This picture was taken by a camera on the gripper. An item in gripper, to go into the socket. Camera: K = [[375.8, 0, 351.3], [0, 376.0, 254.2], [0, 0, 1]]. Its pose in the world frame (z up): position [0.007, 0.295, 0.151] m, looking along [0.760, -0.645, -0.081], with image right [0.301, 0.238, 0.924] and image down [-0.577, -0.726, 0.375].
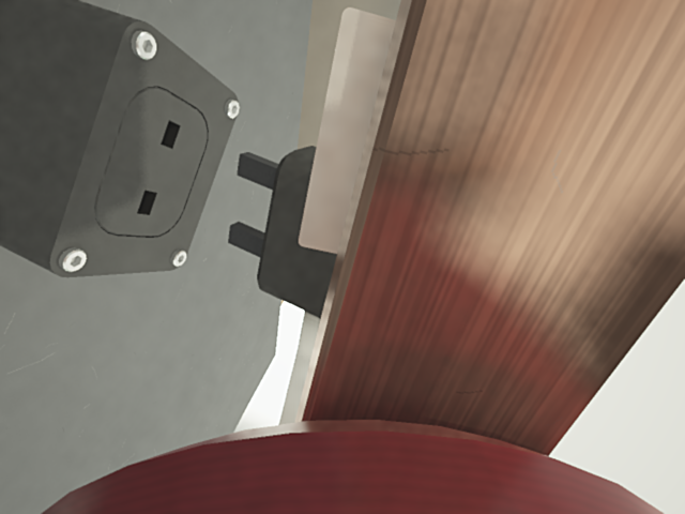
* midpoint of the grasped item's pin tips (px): [236, 198]
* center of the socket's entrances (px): [158, 169]
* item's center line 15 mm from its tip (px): [280, 217]
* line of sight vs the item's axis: 60°
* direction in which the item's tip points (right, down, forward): [-0.90, -0.39, 0.19]
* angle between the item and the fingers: 69°
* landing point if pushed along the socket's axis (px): [162, 168]
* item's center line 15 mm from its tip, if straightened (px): [280, 217]
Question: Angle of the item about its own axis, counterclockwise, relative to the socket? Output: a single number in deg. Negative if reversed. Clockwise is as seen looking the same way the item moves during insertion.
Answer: 23
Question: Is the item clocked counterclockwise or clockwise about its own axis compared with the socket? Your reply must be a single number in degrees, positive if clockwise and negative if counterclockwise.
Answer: -23
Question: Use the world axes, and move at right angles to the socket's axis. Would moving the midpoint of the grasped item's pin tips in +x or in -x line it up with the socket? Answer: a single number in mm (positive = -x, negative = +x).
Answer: 1.3
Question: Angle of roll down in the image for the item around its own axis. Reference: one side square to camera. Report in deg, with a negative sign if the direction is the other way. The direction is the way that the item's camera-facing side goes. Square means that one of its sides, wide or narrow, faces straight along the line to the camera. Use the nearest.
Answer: 27
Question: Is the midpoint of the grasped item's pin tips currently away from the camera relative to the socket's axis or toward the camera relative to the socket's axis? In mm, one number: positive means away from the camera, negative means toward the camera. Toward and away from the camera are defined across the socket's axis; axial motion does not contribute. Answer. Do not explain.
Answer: 1.2
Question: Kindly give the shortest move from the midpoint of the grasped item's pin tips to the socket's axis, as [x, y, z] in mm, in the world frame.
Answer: [-1.3, 0.2, -0.1]
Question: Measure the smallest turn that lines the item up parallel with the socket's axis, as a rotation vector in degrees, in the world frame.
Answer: [-1, 0, 0]
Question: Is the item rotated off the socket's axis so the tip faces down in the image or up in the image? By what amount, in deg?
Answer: 1° up
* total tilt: 1°
